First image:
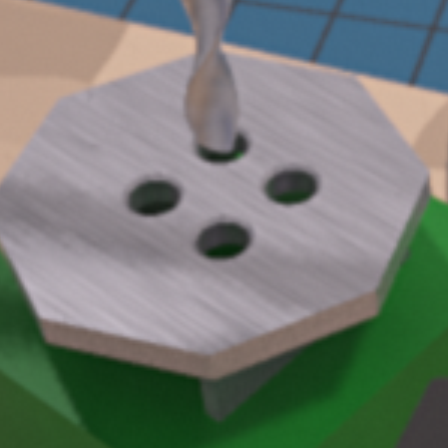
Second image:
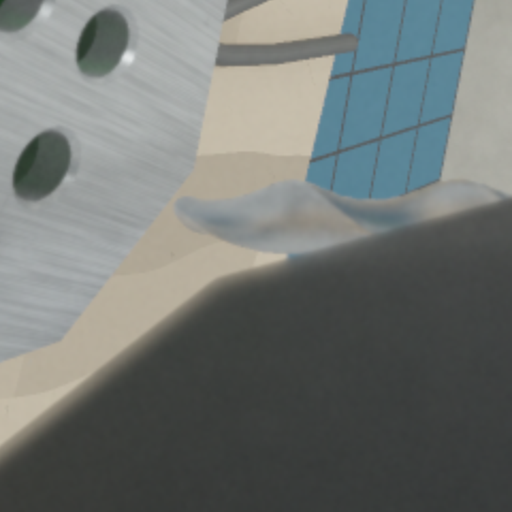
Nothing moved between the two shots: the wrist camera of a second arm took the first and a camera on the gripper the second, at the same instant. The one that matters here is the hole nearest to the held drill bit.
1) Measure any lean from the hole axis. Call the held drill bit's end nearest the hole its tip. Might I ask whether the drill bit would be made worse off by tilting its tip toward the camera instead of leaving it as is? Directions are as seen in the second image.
No

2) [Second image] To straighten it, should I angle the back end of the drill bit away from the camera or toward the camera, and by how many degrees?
Away from the camera, 9 degrees

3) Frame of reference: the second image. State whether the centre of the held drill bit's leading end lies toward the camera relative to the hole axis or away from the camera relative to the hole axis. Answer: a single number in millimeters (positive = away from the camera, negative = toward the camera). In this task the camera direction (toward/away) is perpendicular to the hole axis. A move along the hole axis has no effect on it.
0.6

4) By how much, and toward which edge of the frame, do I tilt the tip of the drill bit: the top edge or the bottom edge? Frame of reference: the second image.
14° toward the top edge

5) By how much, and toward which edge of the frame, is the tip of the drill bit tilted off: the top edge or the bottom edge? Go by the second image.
14° toward the bottom edge

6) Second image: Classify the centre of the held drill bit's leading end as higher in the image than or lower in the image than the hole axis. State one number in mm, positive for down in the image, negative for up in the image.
-0.4
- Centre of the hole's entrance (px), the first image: (222, 237)
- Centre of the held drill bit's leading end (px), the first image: (212, 142)
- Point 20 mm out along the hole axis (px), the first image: (207, 142)
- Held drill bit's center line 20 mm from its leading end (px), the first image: (206, 16)
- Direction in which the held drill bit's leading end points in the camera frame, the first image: [-0.04, 0.88, 0.48]
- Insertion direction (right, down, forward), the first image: [0.00, 0.70, 0.71]
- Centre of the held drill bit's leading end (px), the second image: (197, 215)
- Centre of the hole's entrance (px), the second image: (47, 167)
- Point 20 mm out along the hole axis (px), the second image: (192, 217)
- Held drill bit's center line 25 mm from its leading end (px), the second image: (394, 217)
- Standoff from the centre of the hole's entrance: 20.1 mm
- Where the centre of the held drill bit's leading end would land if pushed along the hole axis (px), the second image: (52, 165)
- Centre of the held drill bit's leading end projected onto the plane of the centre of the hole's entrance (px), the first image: (227, 237)
